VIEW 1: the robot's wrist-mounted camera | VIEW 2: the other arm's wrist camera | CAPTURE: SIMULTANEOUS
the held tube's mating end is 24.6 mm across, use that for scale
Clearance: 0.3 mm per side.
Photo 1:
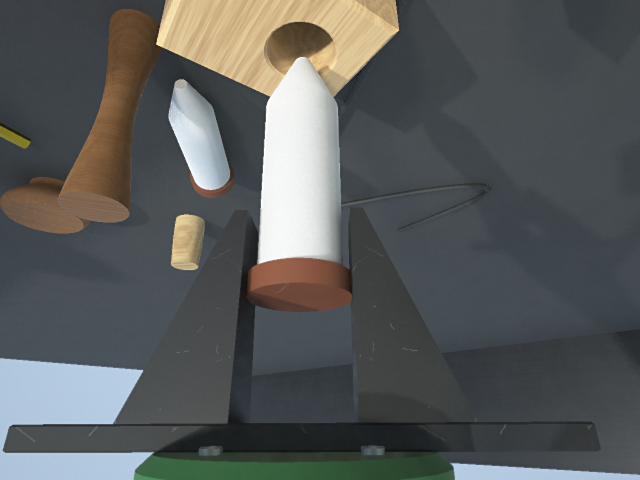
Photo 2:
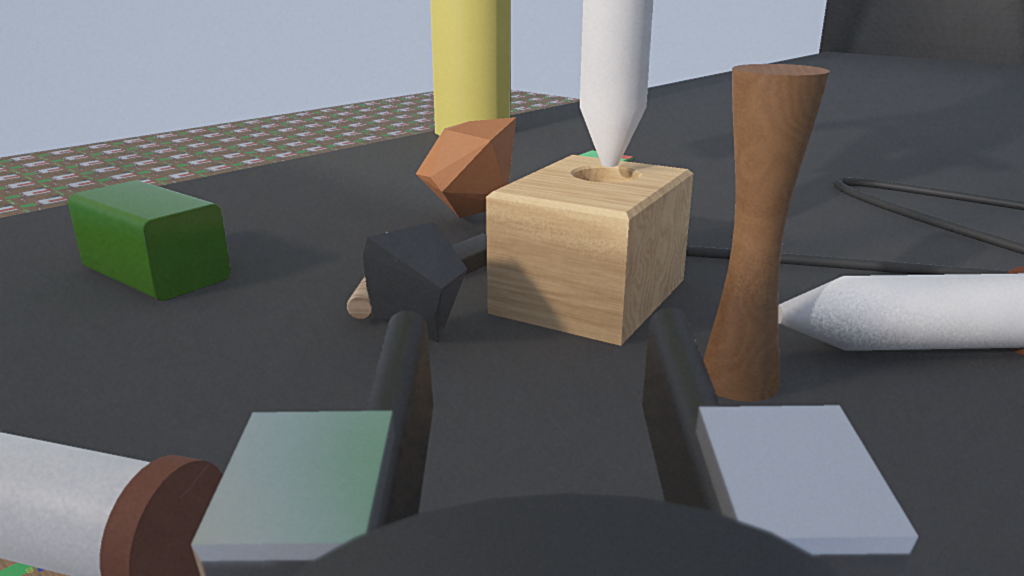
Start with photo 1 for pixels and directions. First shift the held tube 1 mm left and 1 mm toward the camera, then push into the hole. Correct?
Yes. It's already straight, so go ahead.
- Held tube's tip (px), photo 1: (302, 63)
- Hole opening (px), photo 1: (301, 54)
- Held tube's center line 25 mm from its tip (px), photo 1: (302, 117)
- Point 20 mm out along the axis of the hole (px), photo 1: (300, 96)
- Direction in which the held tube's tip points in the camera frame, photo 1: [-0.01, -0.91, 0.41]
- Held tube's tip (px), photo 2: (609, 164)
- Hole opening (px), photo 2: (606, 173)
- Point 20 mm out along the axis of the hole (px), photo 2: (608, 120)
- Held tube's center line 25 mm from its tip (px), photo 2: (613, 98)
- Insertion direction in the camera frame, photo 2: [0.00, 0.92, 0.39]
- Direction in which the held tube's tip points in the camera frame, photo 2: [0.00, 0.92, 0.39]
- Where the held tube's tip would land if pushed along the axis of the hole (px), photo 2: (609, 172)
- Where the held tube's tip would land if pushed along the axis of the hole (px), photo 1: (303, 57)
